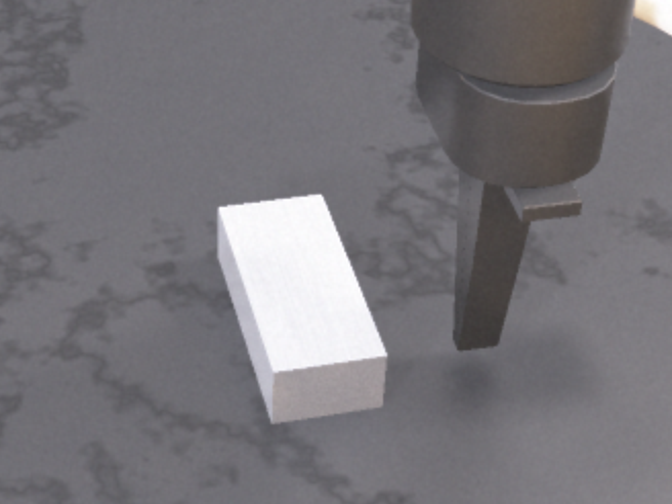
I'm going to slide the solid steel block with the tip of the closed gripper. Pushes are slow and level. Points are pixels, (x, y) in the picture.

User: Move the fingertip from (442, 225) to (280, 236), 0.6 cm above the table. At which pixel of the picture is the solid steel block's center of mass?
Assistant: (297, 304)

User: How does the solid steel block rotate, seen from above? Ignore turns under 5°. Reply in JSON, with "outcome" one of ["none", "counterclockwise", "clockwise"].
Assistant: {"outcome": "counterclockwise"}
